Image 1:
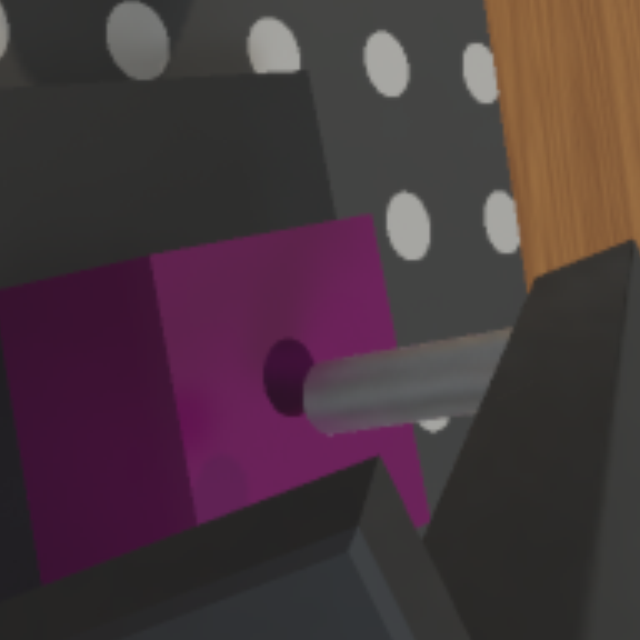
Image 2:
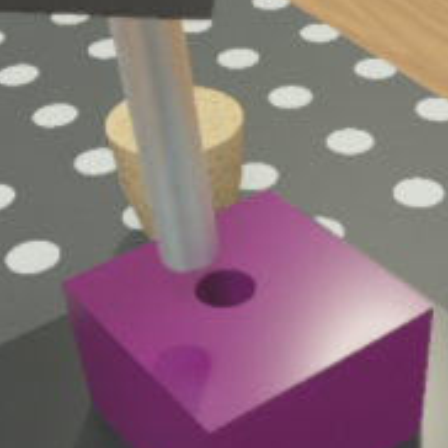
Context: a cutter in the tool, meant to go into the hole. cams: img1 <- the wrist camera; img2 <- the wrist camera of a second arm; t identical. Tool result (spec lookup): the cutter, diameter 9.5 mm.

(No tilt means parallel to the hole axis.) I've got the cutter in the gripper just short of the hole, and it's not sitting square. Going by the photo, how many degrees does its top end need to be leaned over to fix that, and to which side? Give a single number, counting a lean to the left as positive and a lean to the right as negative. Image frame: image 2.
-3°
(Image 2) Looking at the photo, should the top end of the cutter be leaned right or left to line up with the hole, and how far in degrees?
Right, 3°
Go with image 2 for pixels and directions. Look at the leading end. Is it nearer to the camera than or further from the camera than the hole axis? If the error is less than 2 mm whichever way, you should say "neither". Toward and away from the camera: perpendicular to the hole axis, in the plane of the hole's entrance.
Nearer
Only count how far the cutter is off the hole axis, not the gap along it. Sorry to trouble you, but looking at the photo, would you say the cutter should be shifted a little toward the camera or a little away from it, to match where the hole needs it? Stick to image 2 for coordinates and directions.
away
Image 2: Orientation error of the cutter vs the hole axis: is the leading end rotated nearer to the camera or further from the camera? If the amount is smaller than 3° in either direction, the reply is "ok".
ok
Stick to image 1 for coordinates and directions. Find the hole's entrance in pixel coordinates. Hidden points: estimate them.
[290, 377]
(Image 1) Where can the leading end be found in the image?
[323, 398]
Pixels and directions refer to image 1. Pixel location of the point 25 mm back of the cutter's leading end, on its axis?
[470, 374]
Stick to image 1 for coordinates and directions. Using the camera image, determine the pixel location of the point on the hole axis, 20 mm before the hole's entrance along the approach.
[403, 358]
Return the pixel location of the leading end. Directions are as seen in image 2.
[190, 257]
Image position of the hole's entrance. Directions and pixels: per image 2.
[225, 288]
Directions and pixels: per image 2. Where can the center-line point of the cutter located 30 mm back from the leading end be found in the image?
[157, 83]
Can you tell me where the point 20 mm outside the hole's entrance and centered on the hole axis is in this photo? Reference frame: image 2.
[215, 188]
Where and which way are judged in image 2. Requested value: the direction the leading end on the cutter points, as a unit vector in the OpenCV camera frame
[0.07, 0.68, 0.73]
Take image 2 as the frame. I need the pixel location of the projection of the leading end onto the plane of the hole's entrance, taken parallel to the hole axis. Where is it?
[198, 313]
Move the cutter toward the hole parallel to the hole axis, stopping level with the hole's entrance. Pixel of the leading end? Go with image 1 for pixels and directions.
[257, 408]
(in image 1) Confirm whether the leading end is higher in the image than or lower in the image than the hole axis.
Lower
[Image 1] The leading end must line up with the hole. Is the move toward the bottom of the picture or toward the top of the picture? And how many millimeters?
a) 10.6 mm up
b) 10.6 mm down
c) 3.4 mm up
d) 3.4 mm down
c
